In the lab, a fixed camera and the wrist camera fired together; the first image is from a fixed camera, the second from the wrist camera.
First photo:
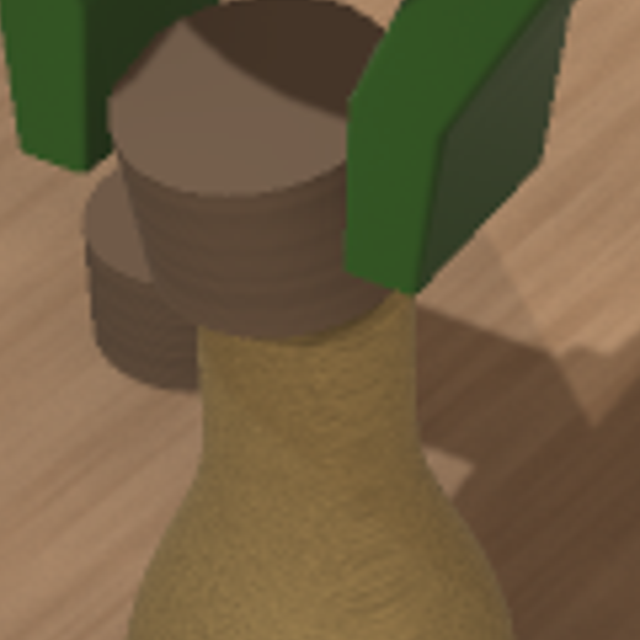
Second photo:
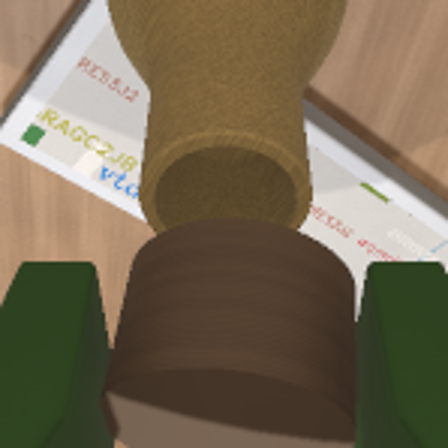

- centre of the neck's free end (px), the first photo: (303, 275)
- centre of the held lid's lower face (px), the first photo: (289, 238)
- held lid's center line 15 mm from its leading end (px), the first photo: (258, 108)
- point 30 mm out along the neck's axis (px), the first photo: (292, 4)
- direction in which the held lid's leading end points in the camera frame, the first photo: [0.15, 0.62, 0.77]
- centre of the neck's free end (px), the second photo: (225, 202)
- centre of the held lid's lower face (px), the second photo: (242, 289)
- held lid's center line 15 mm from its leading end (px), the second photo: (228, 413)
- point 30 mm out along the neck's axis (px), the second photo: (223, 438)
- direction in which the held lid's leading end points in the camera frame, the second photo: [0.10, -0.80, 0.59]
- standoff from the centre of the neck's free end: 8.8 mm
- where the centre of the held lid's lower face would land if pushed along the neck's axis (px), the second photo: (241, 233)
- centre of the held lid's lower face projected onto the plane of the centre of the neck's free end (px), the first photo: (293, 314)

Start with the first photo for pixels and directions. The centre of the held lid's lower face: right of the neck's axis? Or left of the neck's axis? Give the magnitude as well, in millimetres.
left, 1.1 mm

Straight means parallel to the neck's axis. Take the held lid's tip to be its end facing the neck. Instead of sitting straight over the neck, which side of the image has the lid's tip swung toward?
Right

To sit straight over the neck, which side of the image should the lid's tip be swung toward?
Left

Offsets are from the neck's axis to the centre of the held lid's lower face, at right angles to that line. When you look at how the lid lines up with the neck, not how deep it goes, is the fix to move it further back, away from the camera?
Yes

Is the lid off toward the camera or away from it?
toward

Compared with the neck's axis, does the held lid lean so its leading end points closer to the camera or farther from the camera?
farther

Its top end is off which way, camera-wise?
Toward the camera.

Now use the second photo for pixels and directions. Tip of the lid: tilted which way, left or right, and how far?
5.9° to the right

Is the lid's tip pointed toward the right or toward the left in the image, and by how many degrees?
Toward the right, 5.9°
